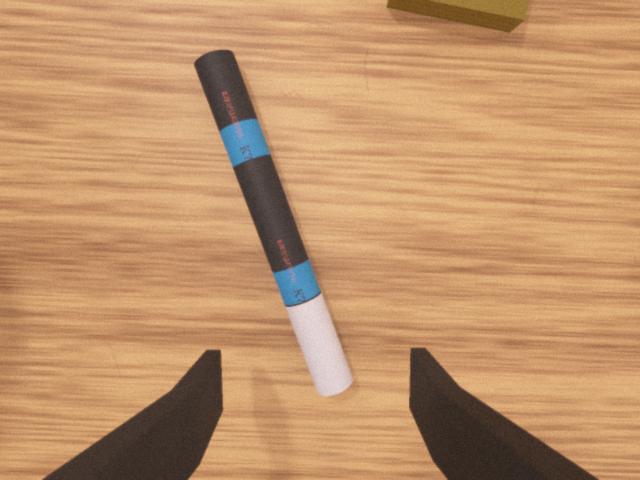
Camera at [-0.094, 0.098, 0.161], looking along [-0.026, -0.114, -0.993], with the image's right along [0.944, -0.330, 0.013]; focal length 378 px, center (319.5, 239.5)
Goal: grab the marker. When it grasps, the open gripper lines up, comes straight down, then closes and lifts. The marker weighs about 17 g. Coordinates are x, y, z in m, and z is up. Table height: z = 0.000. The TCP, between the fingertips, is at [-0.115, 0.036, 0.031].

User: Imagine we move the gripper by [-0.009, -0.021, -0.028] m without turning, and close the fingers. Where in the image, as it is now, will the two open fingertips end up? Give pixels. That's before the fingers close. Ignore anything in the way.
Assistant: [236, 399] and [389, 397]

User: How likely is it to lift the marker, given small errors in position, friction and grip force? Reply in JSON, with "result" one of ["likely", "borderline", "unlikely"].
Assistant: {"result": "borderline"}

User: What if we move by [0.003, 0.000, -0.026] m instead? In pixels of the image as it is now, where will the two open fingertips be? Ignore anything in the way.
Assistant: [243, 349] and [401, 347]

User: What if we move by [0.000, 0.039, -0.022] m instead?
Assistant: [200, 269] and [367, 267]

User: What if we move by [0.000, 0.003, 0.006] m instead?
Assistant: [214, 380] and [411, 378]
